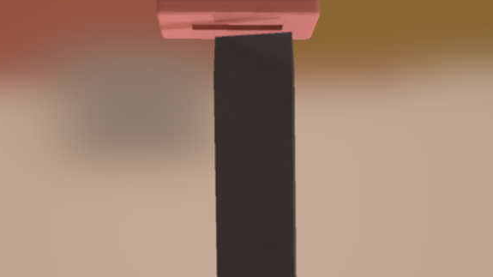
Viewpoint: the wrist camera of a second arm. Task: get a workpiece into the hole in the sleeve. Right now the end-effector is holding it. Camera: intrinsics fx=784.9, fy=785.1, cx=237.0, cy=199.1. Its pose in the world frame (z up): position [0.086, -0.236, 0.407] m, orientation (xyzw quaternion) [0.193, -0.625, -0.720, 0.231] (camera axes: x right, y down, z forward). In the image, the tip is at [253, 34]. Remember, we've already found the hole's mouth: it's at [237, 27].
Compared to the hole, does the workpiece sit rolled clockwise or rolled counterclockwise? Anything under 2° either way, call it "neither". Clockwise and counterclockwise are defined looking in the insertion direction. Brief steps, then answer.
Across its tip, its midline runs from [215, 36] to [291, 32]
Matched to the hole, that would run from [213, 34] to [292, 34]
So it's rolled about 21° counterclockwise
Answer: counterclockwise
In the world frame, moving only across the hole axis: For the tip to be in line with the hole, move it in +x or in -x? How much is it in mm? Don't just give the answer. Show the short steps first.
Move right ≈ -3.1 mm, along [-0.81, -0.58, 0.01]
Move away from the camera ≈ 3.8 mm, along [-0.57, 0.79, 0.22]
x: -3.1 × -0.81 + 3.8 × -0.57 = 0.3 mm
Answer: +x, 0.3 mm
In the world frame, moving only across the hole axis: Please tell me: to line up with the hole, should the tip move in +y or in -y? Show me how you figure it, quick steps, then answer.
Move right ≈ -3.1 mm, along [-0.81, -0.58, 0.01]
Move away from the camera ≈ 3.8 mm, along [-0.57, 0.79, 0.22]
y: -3.1 × -0.58 + 3.8 × 0.79 = 4.8 mm
Answer: +y
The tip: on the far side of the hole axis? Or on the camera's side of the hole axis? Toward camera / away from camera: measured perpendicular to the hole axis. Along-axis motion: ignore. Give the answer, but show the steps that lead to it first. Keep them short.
Tip at [253, 34], hole at [237, 27]
Gap along the axis ≈ 2.6 mm
Pushed straight in, it lands at [252, 21]
Its miss has a component of 5.8 px towards the camera
Scale that way ≈ 1.53 px/mm
Offset = 5.8 / 1.53 = 3.8 mm
Answer: camera's side
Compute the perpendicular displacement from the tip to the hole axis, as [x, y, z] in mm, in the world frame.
[0.4, 4.9, 0.8]
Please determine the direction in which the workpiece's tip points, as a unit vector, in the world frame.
[-0.04, 0.06, -1.00]
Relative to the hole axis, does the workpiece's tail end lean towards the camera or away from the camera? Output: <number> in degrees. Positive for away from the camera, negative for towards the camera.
9
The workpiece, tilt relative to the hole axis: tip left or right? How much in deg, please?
left, 1°
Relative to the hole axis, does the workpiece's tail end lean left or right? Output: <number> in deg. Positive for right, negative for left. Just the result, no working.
1
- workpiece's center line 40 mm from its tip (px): [255, 236]
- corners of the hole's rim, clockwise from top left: [191, 24], [283, 24], [281, 30], [192, 30]
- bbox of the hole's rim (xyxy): [191, 24, 283, 30]
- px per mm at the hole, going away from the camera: 1.5
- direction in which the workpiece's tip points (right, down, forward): [-0.01, -1.00, -0.07]
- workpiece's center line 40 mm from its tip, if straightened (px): [253, 238]
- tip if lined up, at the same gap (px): [237, 40]
